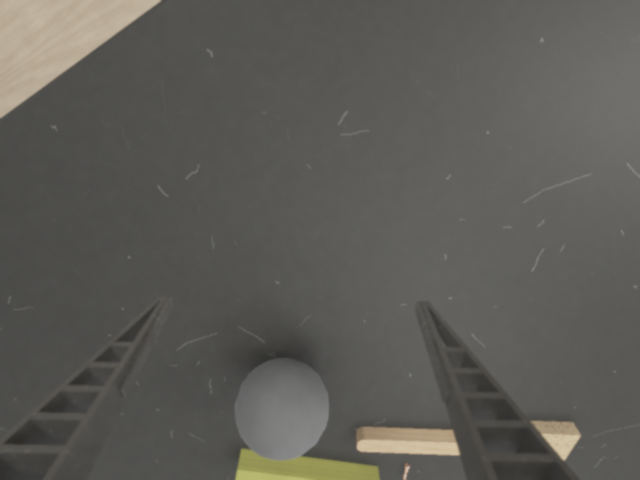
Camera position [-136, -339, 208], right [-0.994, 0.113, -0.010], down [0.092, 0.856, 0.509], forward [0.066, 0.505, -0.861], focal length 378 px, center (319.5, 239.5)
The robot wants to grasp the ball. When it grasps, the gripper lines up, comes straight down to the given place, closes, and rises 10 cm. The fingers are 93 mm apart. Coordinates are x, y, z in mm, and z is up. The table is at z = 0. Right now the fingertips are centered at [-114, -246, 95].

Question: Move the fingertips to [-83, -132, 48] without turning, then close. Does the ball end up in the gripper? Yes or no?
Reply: No
